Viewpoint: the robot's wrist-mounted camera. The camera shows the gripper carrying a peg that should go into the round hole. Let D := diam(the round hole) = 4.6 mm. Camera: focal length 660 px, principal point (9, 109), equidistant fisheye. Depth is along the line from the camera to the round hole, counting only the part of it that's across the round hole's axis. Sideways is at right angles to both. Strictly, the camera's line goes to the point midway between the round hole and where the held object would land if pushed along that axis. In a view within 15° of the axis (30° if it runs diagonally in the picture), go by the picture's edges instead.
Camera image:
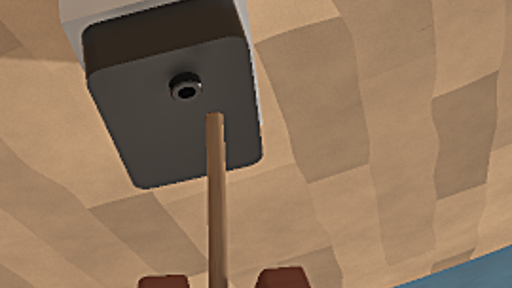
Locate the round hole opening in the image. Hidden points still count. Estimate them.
(186, 92)
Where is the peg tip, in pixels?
(213, 114)
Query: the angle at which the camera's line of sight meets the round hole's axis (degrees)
53°
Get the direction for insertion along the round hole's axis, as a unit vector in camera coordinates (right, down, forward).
[-0.01, -0.79, 0.61]
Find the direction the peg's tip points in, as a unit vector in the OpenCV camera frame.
[0.10, -0.87, 0.48]
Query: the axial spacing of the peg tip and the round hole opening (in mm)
8.1 mm
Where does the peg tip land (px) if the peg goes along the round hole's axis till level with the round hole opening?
(207, 87)
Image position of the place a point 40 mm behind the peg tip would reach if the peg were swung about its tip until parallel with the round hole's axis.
(247, 269)
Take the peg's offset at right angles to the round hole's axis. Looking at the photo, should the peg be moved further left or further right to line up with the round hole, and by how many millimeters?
Further left, 5.2 mm
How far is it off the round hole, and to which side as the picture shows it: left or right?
5.2 mm to the right
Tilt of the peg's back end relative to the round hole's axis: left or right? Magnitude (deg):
Left, 9°
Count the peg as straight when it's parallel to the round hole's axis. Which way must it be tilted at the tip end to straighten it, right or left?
left
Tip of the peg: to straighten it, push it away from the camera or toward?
Away
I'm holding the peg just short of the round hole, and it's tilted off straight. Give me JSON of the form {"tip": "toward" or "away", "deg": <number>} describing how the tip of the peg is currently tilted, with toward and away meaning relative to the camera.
{"tip": "toward", "deg": 6}
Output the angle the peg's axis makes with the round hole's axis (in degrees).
11°
